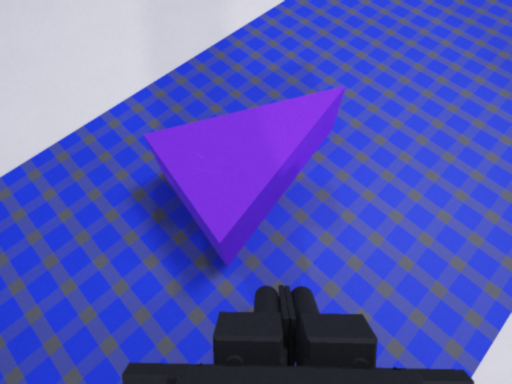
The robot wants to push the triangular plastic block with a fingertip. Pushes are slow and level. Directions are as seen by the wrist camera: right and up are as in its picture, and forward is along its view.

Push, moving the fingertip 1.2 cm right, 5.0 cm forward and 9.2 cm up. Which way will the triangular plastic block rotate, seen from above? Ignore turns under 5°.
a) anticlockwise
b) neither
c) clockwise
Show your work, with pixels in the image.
The push goes from (283, 307) to (296, 121).
In the image, it goes mostly up.
The center of mass is at (242, 167). Projected to the push's height, it's at (242, 173).
The push's line passes right of the center of mass.
Pushing up, right of the center of mass, turns it counterclockwise.
Answer: a
